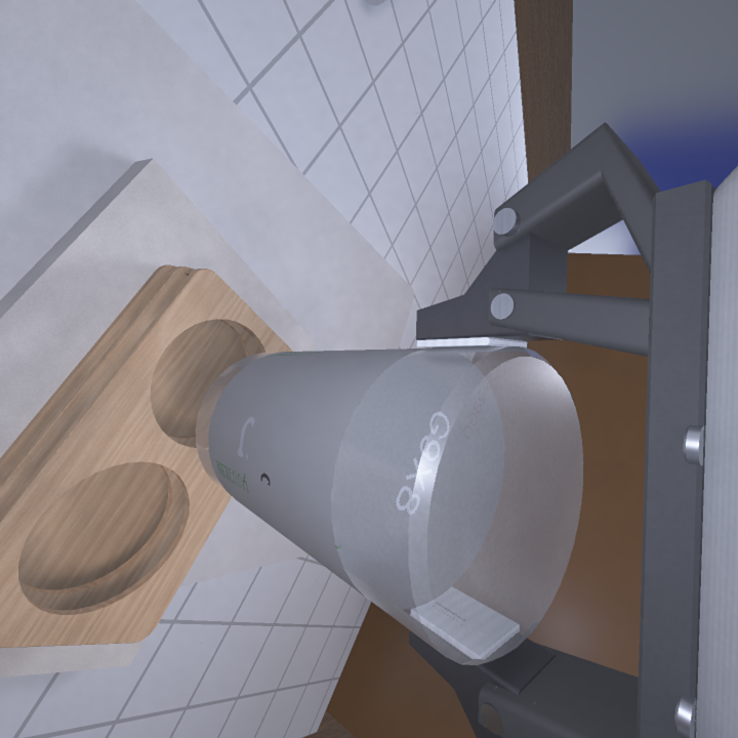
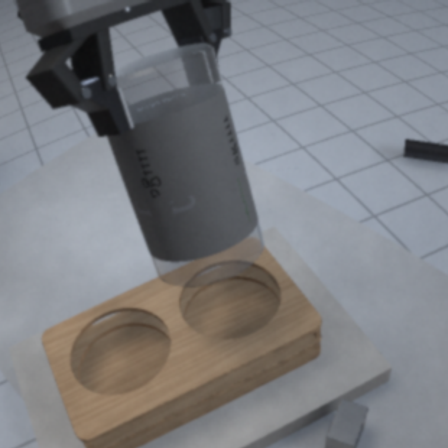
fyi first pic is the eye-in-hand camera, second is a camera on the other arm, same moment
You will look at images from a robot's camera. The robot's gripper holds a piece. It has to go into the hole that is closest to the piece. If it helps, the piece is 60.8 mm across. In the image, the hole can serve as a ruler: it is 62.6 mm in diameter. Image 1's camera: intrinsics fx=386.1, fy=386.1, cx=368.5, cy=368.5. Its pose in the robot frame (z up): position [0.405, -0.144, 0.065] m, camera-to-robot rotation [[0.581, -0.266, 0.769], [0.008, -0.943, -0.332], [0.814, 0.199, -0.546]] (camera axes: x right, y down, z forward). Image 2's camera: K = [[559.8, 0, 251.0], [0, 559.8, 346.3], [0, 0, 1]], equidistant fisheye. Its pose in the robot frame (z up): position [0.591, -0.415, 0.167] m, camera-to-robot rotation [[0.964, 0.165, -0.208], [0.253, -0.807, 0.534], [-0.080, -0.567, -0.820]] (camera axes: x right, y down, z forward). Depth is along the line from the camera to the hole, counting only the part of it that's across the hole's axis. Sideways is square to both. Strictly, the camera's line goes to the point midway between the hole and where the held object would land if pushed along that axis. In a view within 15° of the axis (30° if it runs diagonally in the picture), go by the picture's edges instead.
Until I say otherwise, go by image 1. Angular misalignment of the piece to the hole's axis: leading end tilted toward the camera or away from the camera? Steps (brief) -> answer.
If it were straight, the piece would be seen about 46° from end-on
It's seen about 27° from end-on
Its rear end leans 46 - 27 = 19° toward the camera, so its leading end points away from the camera
Final answer: Away
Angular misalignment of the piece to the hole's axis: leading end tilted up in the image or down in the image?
Down
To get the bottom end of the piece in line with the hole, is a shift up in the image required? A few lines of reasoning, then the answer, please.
Leading end at [270, 425], hole at [217, 384]
Gap along the axis ≈ 41.2 mm
Pushed straight in, it lands at [212, 400]
Its miss has a component of 17.3 px down in the image
Scale that way ≈ 2.15 px/mm
Offset = 17.3 / 2.15 = 8.0 mm
Final answer: Yes
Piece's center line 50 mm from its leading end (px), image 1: [340, 446]
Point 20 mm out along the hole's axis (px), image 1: [244, 394]
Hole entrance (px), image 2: [229, 297]
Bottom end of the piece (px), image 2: [210, 258]
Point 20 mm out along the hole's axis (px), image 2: [225, 275]
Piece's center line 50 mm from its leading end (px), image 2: [184, 175]
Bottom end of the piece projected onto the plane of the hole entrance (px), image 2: [220, 305]
